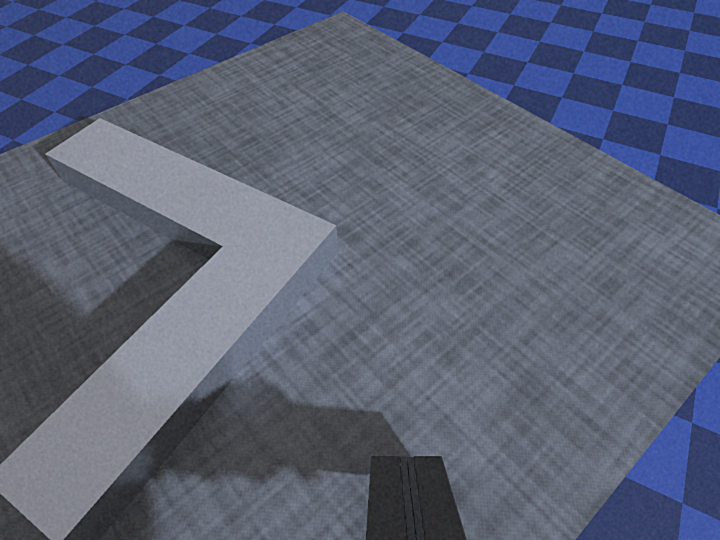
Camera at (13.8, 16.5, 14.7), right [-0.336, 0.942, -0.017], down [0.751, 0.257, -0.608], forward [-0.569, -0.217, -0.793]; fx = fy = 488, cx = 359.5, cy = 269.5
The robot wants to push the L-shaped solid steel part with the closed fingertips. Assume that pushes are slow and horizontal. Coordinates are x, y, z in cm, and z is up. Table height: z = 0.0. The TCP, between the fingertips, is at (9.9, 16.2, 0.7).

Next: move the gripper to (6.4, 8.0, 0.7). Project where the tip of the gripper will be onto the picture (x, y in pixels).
(210, 291)

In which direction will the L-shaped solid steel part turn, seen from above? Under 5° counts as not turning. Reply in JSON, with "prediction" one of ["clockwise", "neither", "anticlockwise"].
{"prediction": "neither"}

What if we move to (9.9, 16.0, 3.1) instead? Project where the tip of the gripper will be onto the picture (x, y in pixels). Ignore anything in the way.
(403, 441)
